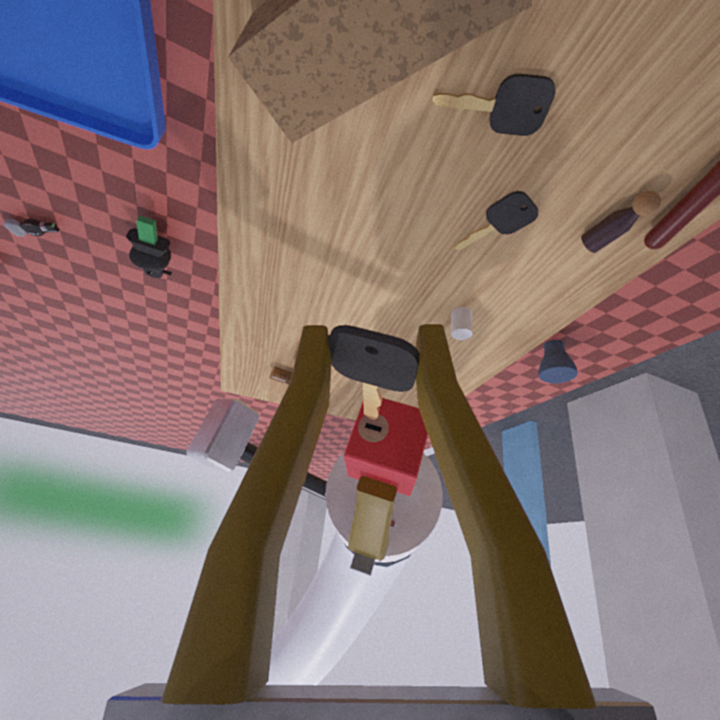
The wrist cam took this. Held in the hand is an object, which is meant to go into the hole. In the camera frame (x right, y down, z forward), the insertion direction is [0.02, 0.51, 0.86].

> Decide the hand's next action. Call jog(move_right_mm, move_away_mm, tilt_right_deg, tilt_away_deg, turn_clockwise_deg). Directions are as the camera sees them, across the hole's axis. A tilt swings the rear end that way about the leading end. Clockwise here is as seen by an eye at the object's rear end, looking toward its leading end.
jog(0.2, -0.2, 0, 0, 0)
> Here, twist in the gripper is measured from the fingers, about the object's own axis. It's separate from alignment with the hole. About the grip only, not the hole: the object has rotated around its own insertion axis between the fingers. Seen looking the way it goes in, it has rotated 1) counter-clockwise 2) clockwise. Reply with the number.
2
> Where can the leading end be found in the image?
[373, 416]
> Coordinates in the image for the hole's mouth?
[373, 427]
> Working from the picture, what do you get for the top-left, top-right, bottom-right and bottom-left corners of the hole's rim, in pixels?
[366, 422], [382, 427], [380, 432], [364, 427]
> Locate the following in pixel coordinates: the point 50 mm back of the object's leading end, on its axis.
[373, 348]
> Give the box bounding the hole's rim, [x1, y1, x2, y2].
[364, 422, 382, 432]
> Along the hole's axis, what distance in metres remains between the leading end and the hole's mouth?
0.011 m
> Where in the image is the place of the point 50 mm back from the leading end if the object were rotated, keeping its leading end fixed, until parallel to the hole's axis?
[373, 348]
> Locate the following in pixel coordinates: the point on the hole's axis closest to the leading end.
[373, 417]
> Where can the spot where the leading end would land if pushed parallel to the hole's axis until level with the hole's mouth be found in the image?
[373, 427]
